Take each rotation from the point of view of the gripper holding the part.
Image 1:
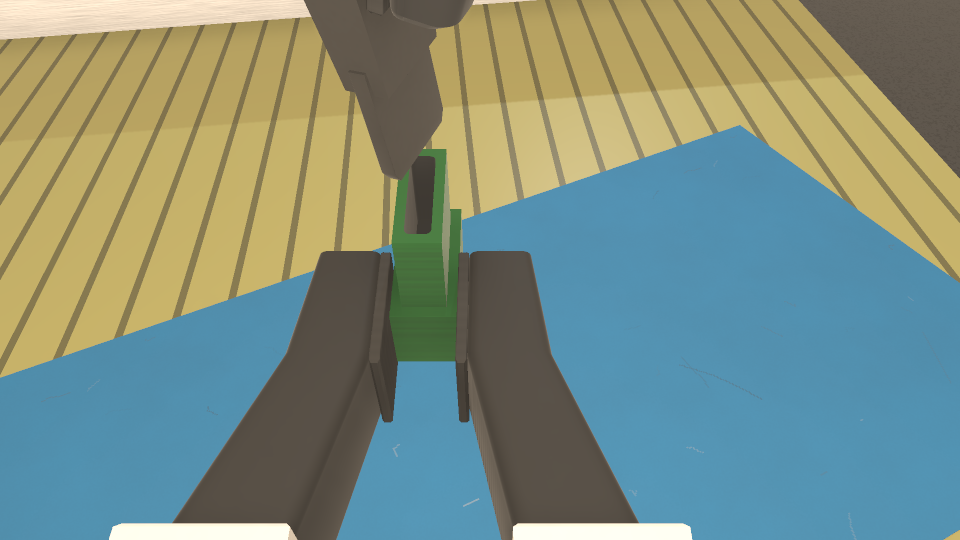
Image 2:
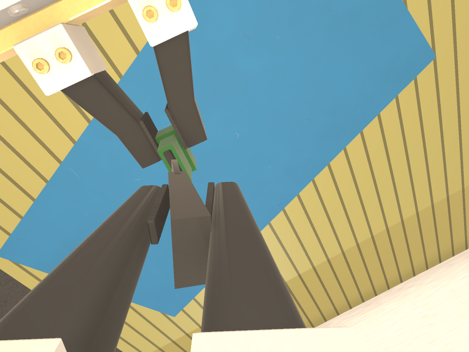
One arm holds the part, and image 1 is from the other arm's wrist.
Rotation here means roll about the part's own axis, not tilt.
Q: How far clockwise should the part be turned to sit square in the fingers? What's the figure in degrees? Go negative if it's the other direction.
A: -3.6
